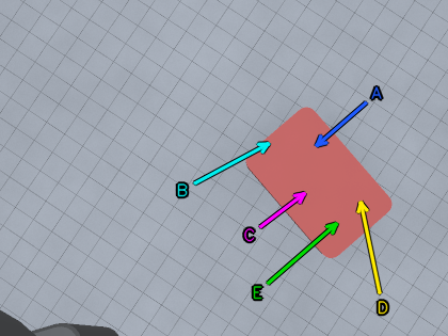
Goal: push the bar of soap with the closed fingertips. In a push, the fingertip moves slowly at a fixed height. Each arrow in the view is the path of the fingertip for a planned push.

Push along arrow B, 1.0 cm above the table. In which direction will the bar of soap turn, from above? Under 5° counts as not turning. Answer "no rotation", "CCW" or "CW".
CW
